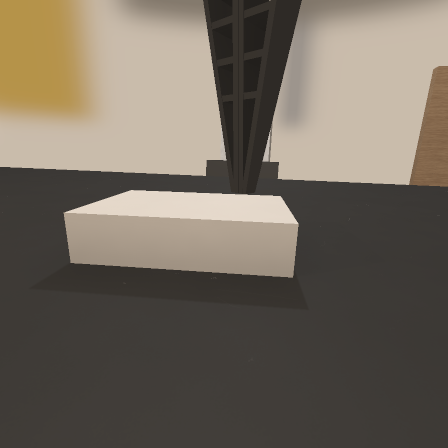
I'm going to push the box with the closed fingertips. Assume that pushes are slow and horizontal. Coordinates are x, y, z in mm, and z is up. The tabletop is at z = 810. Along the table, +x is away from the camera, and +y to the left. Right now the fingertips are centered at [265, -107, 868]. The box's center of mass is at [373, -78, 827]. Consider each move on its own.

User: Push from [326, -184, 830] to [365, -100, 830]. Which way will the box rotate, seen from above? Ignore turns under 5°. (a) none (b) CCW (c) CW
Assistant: a

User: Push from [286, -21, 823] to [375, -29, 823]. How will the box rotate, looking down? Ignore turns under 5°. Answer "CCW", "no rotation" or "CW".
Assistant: CW

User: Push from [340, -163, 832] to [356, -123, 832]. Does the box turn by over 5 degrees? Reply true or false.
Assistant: false
